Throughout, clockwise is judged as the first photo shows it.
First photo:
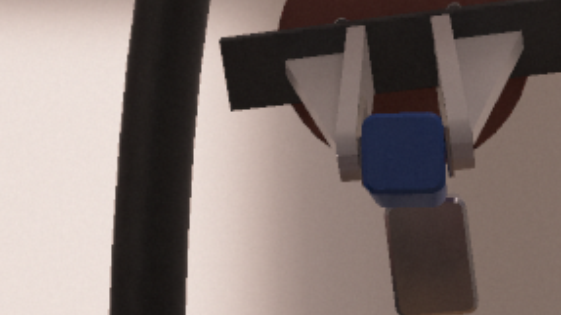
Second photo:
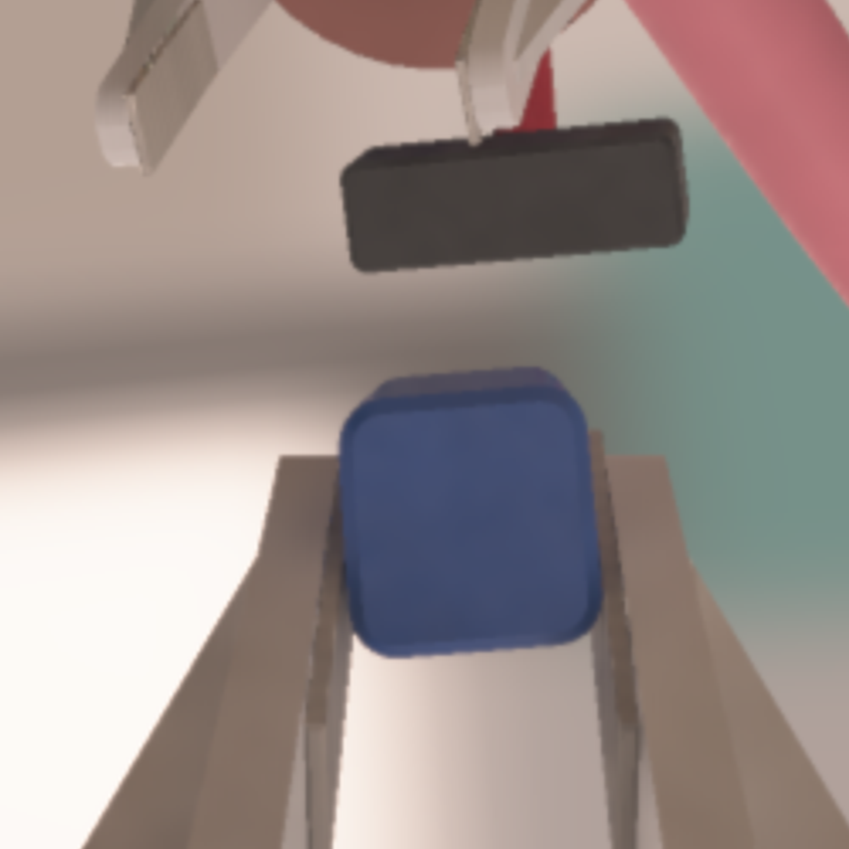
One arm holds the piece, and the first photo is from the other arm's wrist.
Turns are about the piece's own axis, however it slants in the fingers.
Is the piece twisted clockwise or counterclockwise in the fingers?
clockwise
